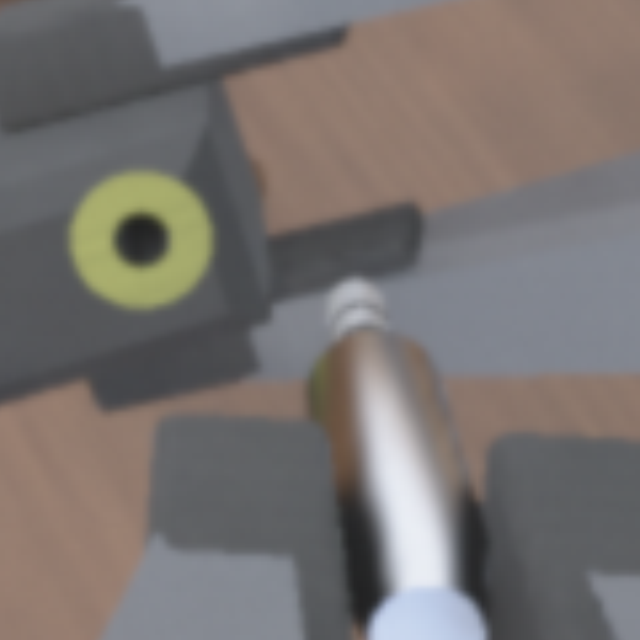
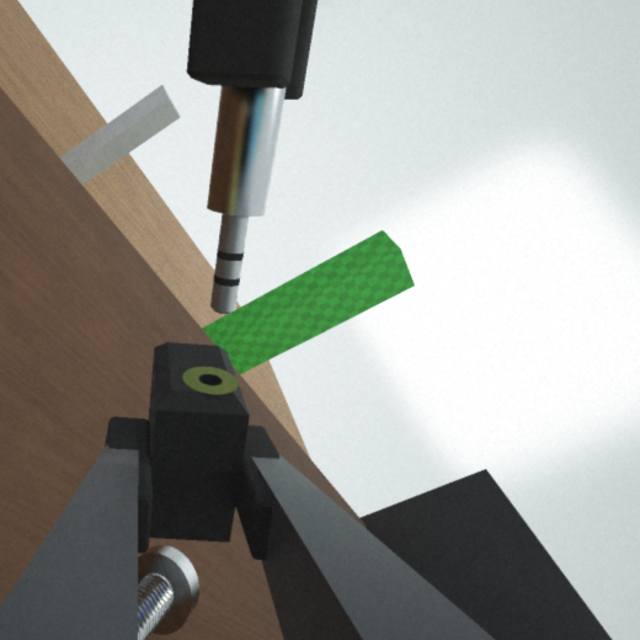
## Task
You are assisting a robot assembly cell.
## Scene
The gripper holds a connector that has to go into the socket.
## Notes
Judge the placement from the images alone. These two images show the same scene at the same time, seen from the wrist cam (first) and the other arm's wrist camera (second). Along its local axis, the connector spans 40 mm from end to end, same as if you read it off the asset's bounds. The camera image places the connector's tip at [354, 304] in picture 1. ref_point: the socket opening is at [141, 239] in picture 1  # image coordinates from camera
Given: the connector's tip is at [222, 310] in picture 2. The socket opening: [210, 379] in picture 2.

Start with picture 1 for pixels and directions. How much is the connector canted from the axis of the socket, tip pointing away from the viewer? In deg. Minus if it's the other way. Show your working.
Tip at [354, 304]
30 mm back along its center line: [403, 530]
If it were straight, that would be at [396, 536]
The difference has a component of 6.2 px toward the viewer
At about 19.73 px/mm, that's 6.2 / 19.73 = 0.3 mm
Its back end leans asin(0.3 / 30) = 1° that way, so its tip points away from the viewer
Answer: 1
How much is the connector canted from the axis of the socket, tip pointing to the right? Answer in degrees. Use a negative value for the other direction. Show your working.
Tip at [354, 304]
30 mm back along its center line: [403, 530]
If it were straight, that would be at [396, 536]
The difference has a component of 7.3 px to the right
At about 20.98 px/mm, that's 7.3 / 20.98 = 0.3 mm
Its back end leans asin(0.3 / 30) = 1° that way, so its tip points to the left
Answer: -1
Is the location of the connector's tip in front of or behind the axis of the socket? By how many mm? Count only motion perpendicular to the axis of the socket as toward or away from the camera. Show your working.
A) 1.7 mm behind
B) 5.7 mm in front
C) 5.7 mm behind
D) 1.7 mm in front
Picture 1: tip at [354, 304], socket at [141, 239]
Picture 2: tip at [222, 310], socket at [210, 379]
Let g be the gap along the axis, d the offset away from picture 1's camera, and s the offset to the right in picture 1
s ≈ 13.9 mm
In picture 1 it looks 2.7 mm out along the axis: 0.33 g + 0.93 d - 0.13 s = 2.7
In picture 2 it looks 9.6 mm out along the axis: 0.88 g + 0.04 d - 0.47 s = 9.6
Solving: g = 18.4 mm, d = -1.7 mm
Answer: D
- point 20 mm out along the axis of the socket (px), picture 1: [130, 350]
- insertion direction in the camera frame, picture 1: [-0.02, -0.15, 0.99]
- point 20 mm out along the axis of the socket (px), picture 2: [223, 272]
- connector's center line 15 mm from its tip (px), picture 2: [237, 202]
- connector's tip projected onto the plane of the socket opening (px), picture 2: [207, 424]
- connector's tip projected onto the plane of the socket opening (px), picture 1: [337, 208]
